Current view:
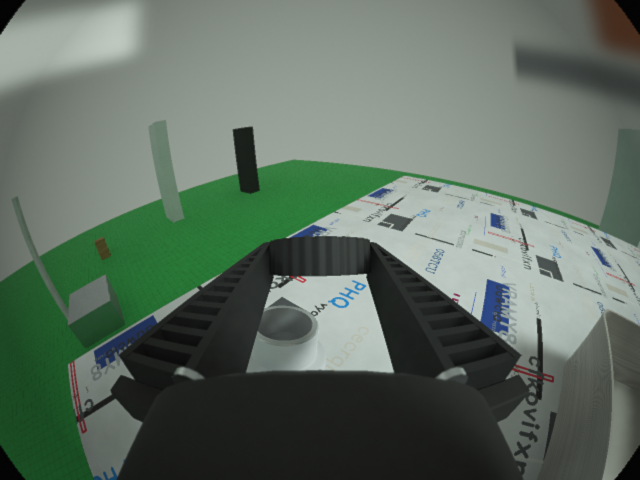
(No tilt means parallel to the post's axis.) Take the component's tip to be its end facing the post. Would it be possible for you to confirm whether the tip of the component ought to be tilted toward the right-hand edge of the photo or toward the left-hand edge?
It ought to be tilted toward the left-hand edge.

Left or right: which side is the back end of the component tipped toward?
Left

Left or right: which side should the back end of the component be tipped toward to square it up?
Right

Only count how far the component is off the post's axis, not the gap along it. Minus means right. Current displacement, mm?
-16.5 mm

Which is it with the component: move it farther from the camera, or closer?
Move it farther from the camera, 9.1 mm.

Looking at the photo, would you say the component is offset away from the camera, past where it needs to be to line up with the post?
No

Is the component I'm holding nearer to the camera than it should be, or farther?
It's nearer than it should be.

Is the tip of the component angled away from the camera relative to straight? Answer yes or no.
no

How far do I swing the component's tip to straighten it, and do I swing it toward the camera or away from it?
20.5°, away from the camera
